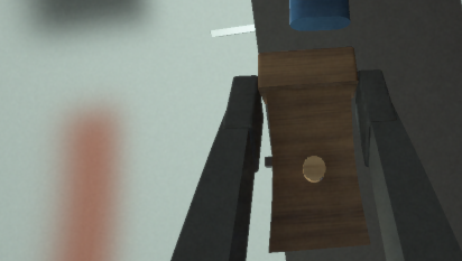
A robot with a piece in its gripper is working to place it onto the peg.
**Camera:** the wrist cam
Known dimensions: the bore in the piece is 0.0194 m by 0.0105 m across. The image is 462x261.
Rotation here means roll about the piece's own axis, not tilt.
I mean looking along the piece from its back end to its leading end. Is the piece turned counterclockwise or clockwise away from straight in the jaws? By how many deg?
0 deg
